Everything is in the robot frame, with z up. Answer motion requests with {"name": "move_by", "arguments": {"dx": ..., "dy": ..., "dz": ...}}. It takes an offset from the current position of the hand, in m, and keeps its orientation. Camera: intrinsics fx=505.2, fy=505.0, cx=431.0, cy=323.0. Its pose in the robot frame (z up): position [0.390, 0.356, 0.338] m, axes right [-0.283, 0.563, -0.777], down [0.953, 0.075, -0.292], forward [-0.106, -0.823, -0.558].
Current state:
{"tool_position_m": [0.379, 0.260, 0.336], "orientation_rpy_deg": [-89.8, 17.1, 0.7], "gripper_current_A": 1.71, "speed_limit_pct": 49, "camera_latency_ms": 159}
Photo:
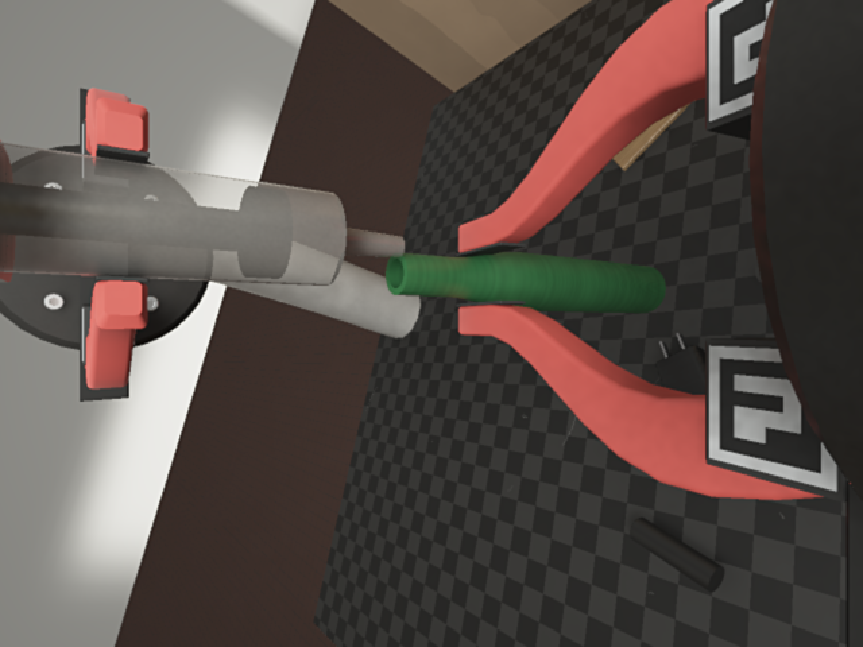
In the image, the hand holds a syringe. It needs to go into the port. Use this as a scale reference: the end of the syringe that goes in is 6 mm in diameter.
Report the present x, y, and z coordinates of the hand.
[0.379, 0.260, 0.336]
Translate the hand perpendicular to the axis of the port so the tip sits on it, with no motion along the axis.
{"name": "move_by", "arguments": {"dx": 0.006, "dy": -0.005, "dz": -0.002}}
